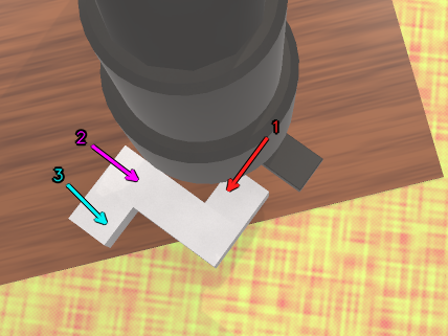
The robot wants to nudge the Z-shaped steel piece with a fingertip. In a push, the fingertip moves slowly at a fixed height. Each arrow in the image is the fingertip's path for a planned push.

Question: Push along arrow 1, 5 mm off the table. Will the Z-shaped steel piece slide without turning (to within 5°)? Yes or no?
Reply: No

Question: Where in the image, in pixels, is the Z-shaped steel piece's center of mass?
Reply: (170, 207)
